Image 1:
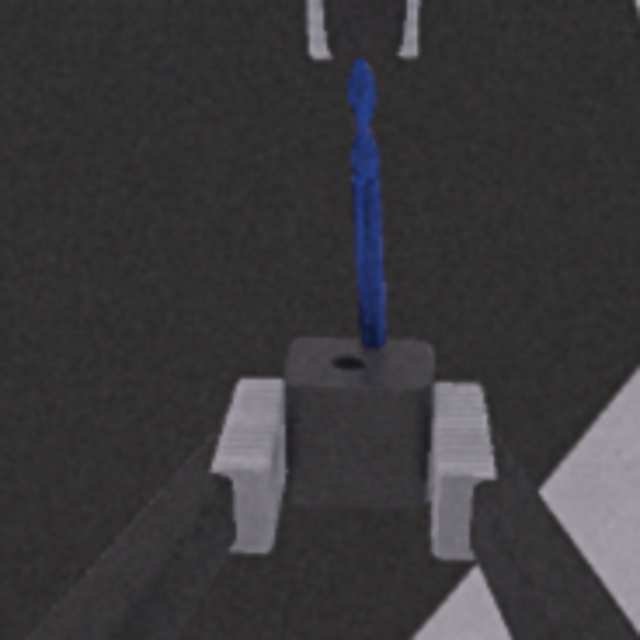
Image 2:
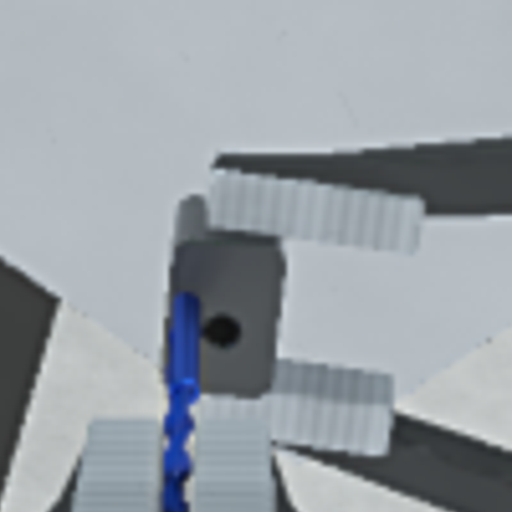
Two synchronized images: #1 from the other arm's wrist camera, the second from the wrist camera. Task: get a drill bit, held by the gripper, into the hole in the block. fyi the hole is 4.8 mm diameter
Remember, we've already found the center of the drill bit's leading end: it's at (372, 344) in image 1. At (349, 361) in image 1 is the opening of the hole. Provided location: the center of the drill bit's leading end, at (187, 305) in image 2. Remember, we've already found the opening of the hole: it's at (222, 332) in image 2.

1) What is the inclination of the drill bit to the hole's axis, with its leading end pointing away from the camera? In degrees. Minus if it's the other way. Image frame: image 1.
0.4
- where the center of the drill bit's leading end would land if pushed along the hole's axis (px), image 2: (187, 304)

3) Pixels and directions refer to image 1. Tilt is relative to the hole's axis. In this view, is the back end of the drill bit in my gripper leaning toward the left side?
Yes

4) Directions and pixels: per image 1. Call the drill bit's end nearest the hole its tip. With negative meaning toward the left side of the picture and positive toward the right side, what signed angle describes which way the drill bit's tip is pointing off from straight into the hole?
+2.9°
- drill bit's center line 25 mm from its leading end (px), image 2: (183, 383)
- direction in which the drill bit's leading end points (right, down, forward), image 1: [0.05, 0.84, 0.54]
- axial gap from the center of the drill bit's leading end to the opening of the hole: 0.0 cm
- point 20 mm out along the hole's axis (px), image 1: (349, 242)
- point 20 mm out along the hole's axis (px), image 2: (222, 388)

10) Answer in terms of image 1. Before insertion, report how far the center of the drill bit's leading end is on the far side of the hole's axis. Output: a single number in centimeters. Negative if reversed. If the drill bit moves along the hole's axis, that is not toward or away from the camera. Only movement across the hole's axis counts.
0.5
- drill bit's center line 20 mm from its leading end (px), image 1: (367, 228)
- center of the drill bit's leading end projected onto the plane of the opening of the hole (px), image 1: (372, 346)
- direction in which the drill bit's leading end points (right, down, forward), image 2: [0.04, -0.51, 0.86]
